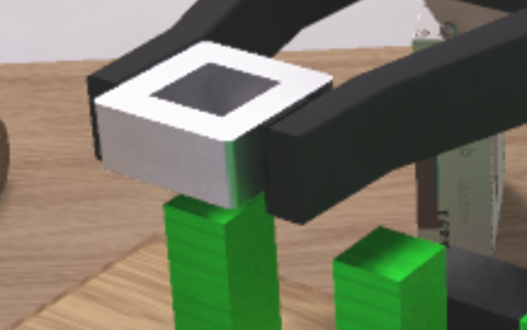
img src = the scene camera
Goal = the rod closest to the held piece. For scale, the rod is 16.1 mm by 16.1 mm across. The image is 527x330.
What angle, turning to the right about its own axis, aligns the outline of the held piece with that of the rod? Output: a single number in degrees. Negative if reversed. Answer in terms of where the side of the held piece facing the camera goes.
0.0
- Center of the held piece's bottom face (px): [221, 155]
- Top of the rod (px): [218, 198]
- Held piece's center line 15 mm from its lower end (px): [215, 90]
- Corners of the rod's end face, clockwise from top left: [162, 204], [212, 173], [272, 192], [223, 224]
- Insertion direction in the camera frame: [-0.01, 0.89, 0.46]
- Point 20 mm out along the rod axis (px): [211, 112]
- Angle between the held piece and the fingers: 90.0°
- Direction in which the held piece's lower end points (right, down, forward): [-0.01, 0.89, 0.46]
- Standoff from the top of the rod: 9.8 mm
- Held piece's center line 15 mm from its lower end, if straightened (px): [215, 90]
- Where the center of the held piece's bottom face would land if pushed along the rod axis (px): [224, 197]
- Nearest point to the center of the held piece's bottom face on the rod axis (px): [214, 156]
